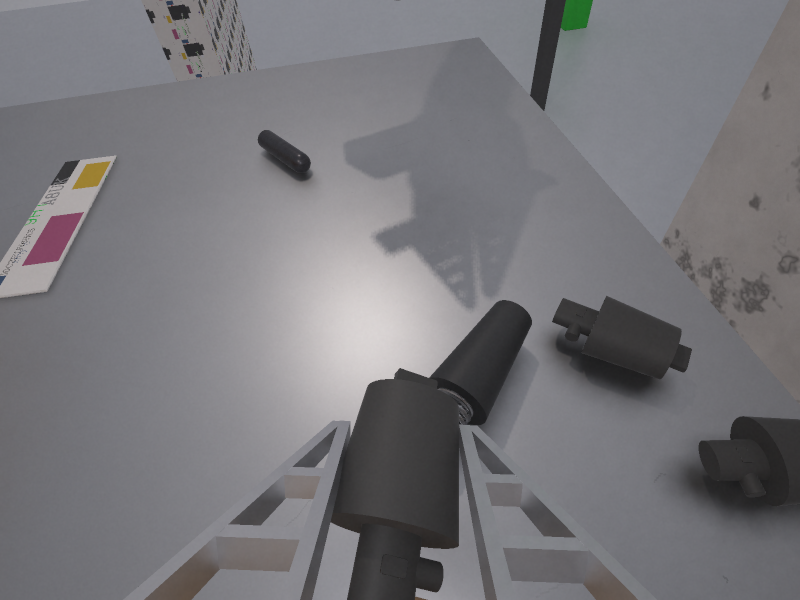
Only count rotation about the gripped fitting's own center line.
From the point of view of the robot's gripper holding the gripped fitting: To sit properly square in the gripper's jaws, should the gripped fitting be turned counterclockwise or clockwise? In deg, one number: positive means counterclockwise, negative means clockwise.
22
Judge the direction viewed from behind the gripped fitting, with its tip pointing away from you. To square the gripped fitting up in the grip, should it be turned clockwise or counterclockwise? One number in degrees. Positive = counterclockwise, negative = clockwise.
22
